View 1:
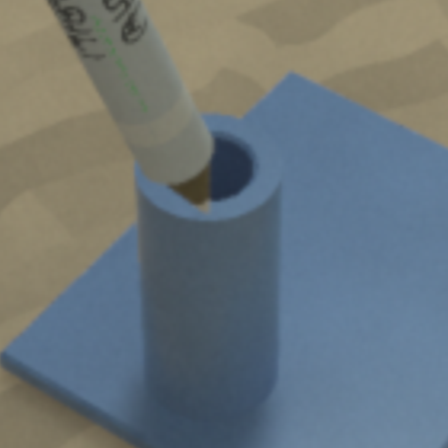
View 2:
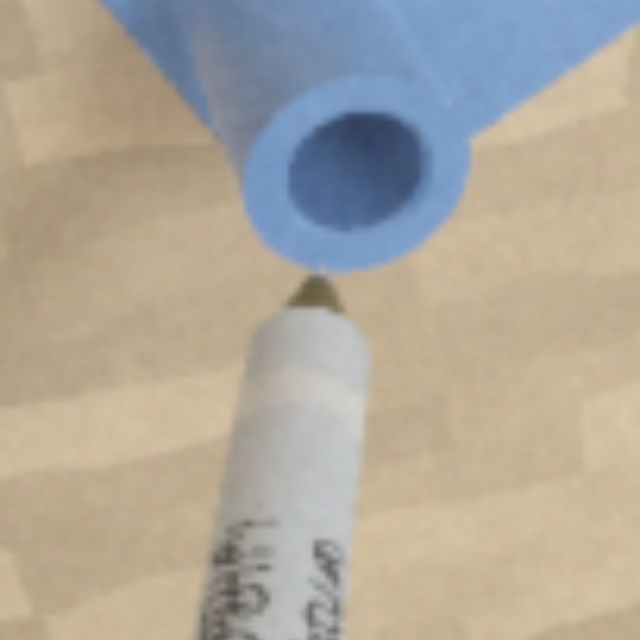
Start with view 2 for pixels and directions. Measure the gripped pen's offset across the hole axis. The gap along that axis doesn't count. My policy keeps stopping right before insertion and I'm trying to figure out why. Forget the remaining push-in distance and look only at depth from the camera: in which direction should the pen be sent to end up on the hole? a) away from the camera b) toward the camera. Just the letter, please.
b
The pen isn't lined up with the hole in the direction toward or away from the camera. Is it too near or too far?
Too far
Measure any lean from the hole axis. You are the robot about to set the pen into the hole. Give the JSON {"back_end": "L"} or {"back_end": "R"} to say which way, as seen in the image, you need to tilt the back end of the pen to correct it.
{"back_end": "R"}
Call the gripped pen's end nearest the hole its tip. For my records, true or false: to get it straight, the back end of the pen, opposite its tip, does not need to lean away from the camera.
False
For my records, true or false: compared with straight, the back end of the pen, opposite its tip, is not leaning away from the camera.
True
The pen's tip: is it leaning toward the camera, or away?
away
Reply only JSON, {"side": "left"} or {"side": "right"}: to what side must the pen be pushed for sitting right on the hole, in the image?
{"side": "right"}
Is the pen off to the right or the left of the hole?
It's off to the left.
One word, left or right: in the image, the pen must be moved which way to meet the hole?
right
